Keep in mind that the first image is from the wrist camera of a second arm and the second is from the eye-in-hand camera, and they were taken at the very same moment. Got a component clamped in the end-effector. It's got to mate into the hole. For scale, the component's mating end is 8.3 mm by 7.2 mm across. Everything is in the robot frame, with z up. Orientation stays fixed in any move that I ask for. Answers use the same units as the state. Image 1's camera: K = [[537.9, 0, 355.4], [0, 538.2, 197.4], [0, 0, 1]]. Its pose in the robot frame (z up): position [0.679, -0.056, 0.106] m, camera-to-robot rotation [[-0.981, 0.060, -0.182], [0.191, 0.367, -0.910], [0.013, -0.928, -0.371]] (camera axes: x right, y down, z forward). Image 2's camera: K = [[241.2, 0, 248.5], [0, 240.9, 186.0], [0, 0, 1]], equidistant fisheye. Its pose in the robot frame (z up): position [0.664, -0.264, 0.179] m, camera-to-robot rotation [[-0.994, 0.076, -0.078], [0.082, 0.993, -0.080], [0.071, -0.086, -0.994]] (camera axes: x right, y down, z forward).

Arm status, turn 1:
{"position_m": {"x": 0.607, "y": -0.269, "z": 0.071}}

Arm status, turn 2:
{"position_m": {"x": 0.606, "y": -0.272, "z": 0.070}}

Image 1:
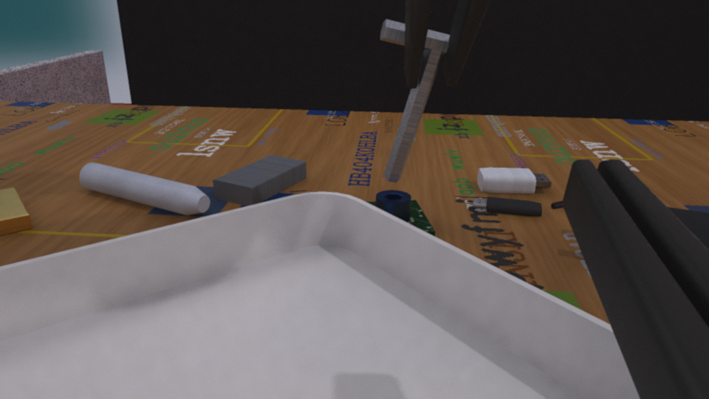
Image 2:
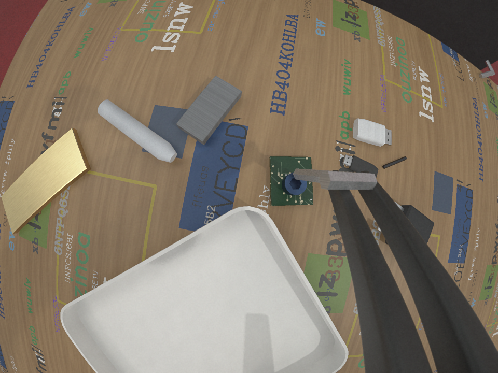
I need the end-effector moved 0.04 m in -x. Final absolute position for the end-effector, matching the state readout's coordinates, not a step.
{"x": 0.566, "y": -0.272, "z": 0.070}
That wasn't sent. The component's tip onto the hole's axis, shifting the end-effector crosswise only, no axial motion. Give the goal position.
{"x": 0.606, "y": -0.266, "z": 0.070}
